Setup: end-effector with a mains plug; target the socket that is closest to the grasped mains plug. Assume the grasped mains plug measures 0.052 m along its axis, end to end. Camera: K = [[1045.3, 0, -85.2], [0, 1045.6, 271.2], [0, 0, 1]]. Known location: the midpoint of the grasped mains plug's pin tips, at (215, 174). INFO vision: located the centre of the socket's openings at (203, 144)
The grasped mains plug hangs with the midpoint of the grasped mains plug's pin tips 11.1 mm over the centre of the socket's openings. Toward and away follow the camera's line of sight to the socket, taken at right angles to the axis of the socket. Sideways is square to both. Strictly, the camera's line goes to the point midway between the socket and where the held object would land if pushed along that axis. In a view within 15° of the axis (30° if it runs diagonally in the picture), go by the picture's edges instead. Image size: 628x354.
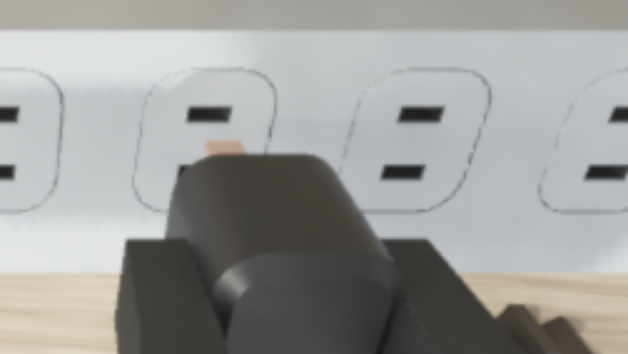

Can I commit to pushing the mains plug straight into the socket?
Yes. It's lined up and straight, so push it straight in.
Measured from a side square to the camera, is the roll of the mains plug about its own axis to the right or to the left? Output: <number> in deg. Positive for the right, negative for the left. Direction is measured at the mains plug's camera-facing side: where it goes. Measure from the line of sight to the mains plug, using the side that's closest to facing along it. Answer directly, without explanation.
30
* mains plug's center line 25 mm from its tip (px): (251, 250)
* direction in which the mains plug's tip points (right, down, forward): [0.00, -0.58, 0.81]
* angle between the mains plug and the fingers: 0°
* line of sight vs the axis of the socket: 32°
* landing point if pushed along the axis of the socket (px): (202, 145)
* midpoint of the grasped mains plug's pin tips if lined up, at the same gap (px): (217, 173)
